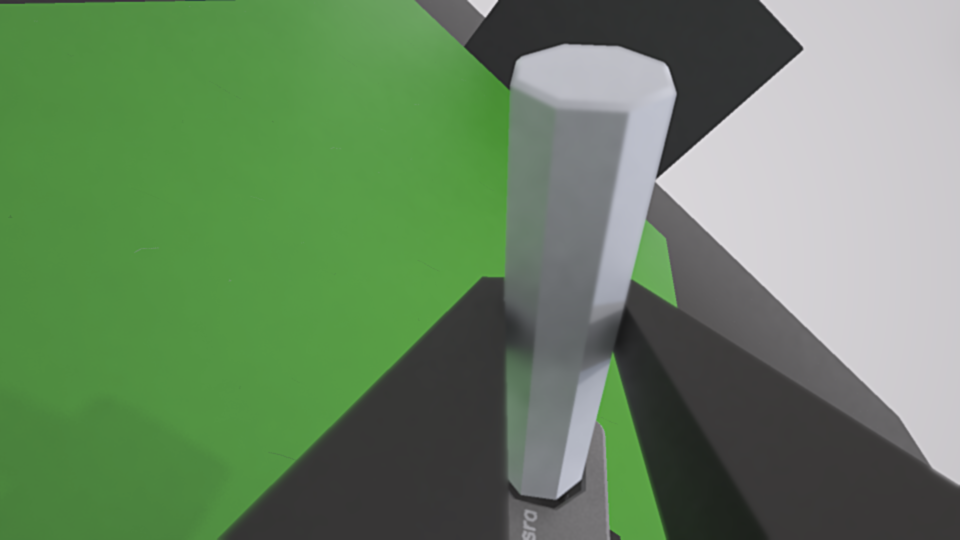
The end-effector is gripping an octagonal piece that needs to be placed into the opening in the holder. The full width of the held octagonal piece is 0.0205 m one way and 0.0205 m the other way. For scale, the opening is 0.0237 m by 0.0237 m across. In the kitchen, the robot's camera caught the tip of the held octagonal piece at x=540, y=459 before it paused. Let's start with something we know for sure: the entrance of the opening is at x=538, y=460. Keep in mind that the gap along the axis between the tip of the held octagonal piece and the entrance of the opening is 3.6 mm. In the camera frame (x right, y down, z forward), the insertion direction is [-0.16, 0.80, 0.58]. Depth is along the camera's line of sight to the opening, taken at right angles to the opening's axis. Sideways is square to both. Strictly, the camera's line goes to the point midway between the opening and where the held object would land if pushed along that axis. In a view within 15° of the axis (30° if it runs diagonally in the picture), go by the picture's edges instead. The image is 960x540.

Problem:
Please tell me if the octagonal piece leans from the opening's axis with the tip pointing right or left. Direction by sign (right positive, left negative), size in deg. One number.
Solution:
7

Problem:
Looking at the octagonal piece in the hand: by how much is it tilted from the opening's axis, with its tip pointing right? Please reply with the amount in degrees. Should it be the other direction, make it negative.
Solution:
7

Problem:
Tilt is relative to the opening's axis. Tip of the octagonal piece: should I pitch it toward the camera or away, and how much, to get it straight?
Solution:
Toward, 9°

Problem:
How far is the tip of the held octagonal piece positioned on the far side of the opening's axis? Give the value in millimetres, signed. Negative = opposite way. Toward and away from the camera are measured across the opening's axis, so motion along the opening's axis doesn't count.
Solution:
-2

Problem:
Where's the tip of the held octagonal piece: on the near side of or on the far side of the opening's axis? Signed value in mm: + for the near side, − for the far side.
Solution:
2

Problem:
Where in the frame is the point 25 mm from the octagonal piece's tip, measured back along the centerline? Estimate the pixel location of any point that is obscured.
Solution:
x=548, y=403

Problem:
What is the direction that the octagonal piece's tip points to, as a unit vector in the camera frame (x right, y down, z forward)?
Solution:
[0.01, 0.75, 0.66]

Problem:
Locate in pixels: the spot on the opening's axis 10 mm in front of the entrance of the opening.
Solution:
x=547, y=437

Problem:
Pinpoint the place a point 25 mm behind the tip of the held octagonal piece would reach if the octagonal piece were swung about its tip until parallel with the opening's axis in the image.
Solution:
x=565, y=395

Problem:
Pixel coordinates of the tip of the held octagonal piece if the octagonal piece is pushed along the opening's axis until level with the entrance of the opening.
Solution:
x=537, y=467

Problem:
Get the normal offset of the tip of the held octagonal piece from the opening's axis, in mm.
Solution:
2
